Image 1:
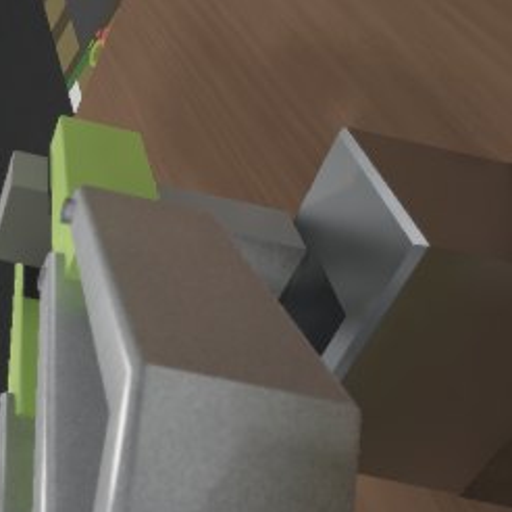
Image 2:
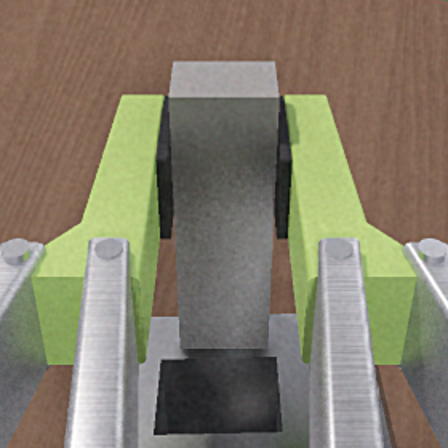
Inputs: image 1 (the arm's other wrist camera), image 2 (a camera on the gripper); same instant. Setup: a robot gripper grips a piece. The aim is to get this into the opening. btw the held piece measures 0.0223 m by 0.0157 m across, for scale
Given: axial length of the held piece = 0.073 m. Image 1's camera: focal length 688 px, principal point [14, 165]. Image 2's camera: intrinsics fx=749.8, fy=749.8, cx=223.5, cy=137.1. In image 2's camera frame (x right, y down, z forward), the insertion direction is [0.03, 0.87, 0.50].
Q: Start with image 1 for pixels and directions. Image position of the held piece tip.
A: [278, 263]
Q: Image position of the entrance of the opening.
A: [302, 327]
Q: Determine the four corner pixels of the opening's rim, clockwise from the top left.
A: [314, 249], [346, 316], [289, 408], [266, 337]
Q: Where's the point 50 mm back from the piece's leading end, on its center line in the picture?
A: [92, 223]
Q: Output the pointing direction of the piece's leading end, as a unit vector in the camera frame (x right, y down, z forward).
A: [0.97, 0.22, 0.09]
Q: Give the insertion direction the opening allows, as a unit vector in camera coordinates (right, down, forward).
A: [0.98, 0.21, 0.03]
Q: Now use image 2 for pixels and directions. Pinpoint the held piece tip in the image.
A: [223, 325]
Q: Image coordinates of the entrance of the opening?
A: [218, 393]
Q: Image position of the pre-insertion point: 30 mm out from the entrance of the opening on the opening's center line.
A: [213, 298]
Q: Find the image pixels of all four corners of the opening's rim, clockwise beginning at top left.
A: [160, 359], [276, 356], [282, 432], [153, 435]
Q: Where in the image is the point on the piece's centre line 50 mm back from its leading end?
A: [223, 170]
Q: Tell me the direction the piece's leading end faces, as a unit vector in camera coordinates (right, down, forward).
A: [0.00, 0.84, 0.54]
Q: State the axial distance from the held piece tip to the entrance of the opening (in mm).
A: 0.9 mm
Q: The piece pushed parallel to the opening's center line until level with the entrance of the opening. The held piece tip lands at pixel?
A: [224, 328]
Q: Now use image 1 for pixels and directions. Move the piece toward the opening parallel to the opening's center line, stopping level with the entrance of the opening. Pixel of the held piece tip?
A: [281, 264]
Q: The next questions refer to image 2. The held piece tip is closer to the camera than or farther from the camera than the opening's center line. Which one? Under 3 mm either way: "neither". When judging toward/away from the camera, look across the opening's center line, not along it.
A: farther
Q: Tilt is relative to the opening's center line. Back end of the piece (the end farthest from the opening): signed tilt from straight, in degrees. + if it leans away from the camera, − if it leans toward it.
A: -3°
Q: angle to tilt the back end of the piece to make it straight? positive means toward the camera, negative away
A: -3°
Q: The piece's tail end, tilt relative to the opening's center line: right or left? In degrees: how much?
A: right, 2°
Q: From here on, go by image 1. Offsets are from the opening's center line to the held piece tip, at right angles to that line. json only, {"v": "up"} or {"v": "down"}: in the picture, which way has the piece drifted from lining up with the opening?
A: {"v": "up"}
